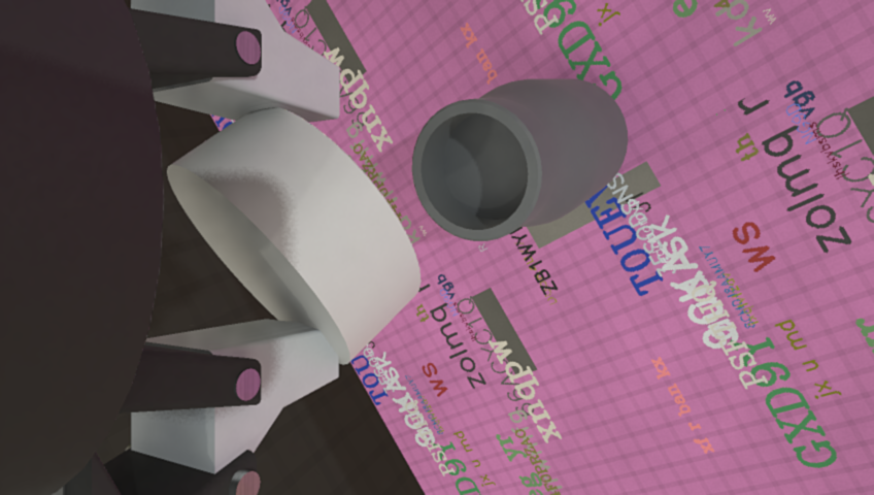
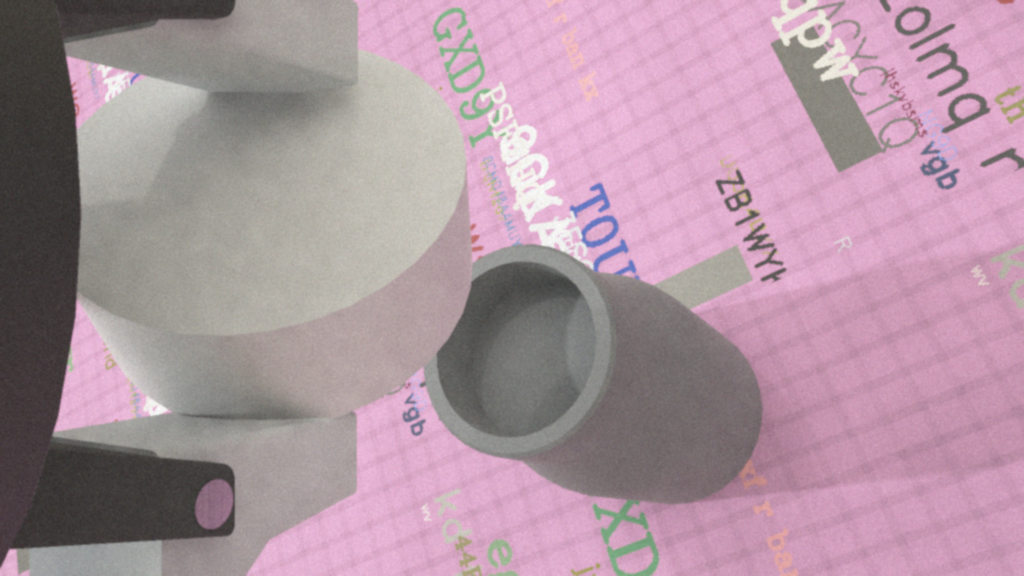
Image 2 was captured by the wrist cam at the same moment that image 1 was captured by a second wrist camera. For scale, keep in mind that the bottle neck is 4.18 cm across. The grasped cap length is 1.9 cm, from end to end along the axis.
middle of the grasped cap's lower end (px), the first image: (332, 209)
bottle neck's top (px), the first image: (471, 172)
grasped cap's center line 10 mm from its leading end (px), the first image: (293, 241)
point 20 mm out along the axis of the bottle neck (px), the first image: (440, 183)
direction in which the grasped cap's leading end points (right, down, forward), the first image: [0.65, -0.63, 0.42]
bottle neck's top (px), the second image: (512, 347)
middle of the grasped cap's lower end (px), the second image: (291, 271)
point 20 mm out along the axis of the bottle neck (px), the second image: (460, 326)
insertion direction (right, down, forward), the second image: [0.46, 0.24, 0.86]
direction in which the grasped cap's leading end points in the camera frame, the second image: [0.00, 0.62, 0.78]
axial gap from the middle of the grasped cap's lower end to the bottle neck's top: 63.9 mm
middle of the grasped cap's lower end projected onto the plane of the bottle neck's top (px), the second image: (514, 356)
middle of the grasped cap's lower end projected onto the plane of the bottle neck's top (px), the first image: (469, 166)
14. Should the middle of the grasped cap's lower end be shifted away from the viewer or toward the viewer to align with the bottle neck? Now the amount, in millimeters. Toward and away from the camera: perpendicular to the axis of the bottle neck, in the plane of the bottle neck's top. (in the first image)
0.2 mm toward
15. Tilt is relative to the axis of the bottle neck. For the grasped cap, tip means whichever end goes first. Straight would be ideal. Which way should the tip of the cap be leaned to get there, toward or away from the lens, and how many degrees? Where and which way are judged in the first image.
Away from the lens, 28.7°
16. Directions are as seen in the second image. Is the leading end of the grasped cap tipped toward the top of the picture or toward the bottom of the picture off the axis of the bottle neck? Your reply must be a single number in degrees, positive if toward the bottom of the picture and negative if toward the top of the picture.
31.8
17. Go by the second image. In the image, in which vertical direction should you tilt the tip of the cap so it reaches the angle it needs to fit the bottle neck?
Up
